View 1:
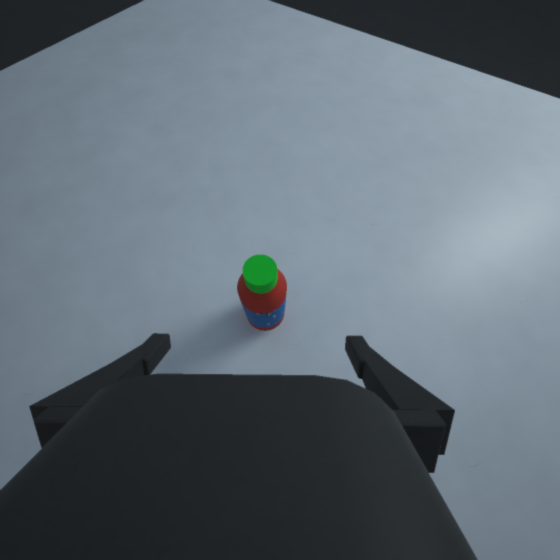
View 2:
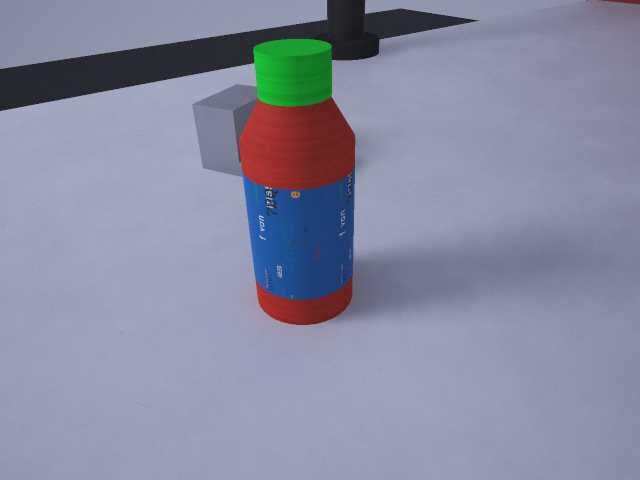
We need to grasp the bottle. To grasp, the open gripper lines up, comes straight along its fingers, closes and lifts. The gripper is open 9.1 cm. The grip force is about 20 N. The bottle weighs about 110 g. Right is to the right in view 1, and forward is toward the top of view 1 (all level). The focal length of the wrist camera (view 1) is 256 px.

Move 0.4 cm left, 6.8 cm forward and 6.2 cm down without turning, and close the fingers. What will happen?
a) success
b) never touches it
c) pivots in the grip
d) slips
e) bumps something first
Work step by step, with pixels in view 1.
Open fingertips: (207, 274) and (313, 275)
Their height above the table: 9.9 cm
Way in: clear.
The fingers overlap it by 2.1 cm from their tips.
Width at the pads: 2.7 cm
Once gripped, the pads press on it head-on.
Weight: about 110 g
Center of mass: (263, 297)
The pads can hold that.
Answer: a

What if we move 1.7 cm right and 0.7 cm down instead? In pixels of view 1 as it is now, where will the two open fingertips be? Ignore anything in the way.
(207, 343) and (373, 345)

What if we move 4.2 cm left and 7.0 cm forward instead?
(123, 228) and (266, 230)

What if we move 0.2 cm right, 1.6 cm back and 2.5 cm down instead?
(184, 376) and (340, 377)

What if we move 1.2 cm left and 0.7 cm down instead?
(153, 343) and (320, 345)
